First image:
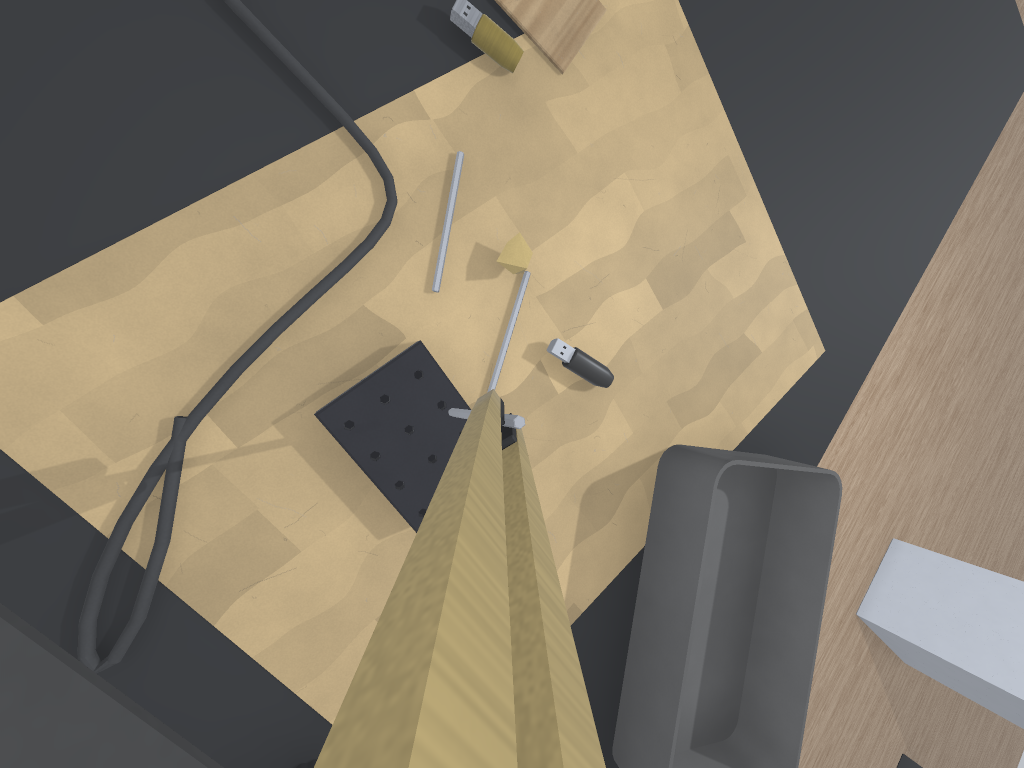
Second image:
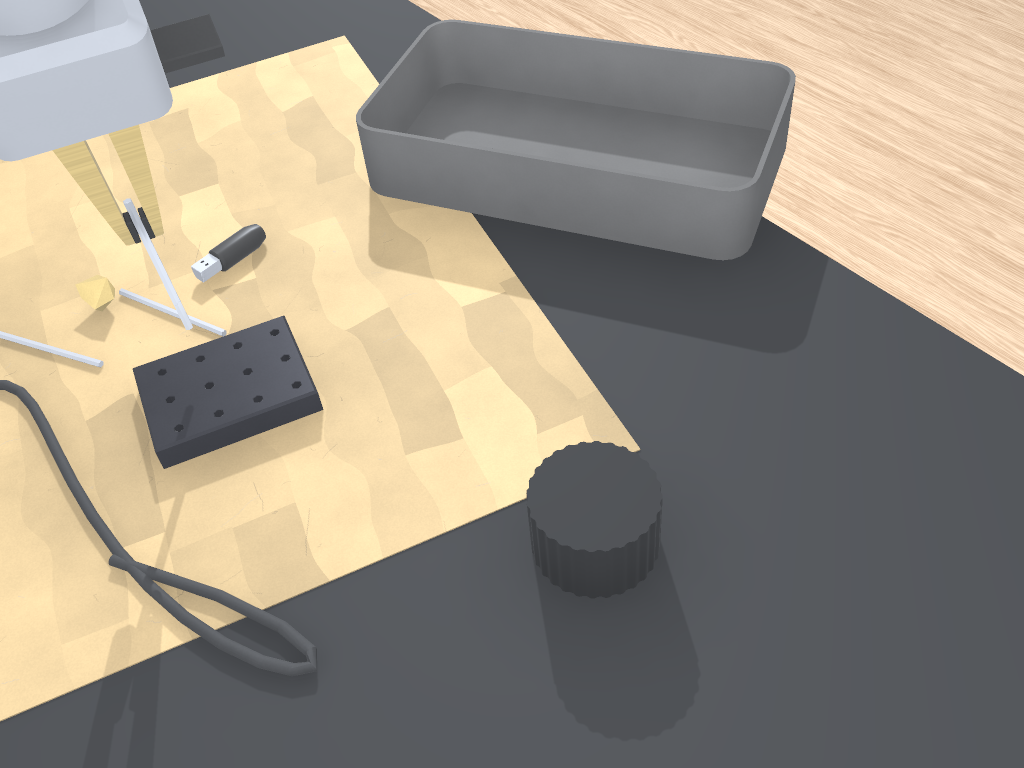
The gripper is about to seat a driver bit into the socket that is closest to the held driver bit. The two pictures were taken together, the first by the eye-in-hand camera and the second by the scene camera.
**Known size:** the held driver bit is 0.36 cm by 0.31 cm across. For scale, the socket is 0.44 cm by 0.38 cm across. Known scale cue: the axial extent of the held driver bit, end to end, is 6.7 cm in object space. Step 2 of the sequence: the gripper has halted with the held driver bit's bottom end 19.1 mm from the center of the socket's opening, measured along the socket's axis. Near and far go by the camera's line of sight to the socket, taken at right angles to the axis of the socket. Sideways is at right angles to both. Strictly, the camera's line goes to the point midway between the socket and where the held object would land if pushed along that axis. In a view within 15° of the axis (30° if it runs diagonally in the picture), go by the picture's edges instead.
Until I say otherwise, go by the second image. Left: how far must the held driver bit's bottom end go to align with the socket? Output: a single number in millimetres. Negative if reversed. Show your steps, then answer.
Leading end at (189, 327), socket at (200, 358)
Gap along the axis ≈ 19.1 mm
Pushed straight in, it lands at (202, 358)
Its miss has a component of 2.1 px right
Scale that way ≈ 2.32 px/mm
Offset = 2.1 / 2.32 = 0.9 mm
=> 0.9
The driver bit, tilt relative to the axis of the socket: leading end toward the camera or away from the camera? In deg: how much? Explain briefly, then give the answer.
If it were straight, the driver bit would be seen about 49° from end-on
It's seen about 54° from end-on
Its rear end leans 54 - 49 = 5° away from the camera, so its leading end points toward the camera
=> 5° toward
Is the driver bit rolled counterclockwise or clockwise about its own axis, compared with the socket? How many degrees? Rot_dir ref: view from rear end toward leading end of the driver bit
Can't tell exactly from this view: probably between 7° clockwise and 23° counterclockwise. A closer look or another angle would help.
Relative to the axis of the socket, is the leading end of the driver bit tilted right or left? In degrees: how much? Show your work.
Leading end at (189, 327)
50 mm back along its center line: (144, 235)
If it were straight, that would be at (151, 239)
The difference has a component of 5.6 px left
At about 2.6 px/mm, that's 5.6 / 2.6 = 2.2 mm
Its rear end leans asin(2.2 / 50) = 3° that way, so its leading end points right
=> 3° right
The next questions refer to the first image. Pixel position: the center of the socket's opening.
(441, 405)
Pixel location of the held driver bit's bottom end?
(452, 412)
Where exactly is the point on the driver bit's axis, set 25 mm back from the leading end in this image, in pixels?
(470, 414)
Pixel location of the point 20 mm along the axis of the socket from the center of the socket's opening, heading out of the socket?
(451, 410)
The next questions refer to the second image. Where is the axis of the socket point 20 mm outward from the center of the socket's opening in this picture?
(186, 327)
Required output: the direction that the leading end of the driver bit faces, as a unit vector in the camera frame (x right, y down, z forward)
[0.15, 0.70, 0.70]
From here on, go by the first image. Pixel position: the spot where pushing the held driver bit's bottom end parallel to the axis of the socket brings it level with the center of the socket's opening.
(442, 407)
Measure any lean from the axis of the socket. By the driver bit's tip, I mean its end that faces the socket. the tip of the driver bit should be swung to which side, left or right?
right
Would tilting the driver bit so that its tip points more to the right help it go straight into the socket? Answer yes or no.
yes
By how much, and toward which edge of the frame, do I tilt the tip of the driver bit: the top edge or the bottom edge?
5° toward the top edge
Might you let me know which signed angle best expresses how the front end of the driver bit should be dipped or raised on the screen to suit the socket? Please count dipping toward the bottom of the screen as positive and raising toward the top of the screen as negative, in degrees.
-5°
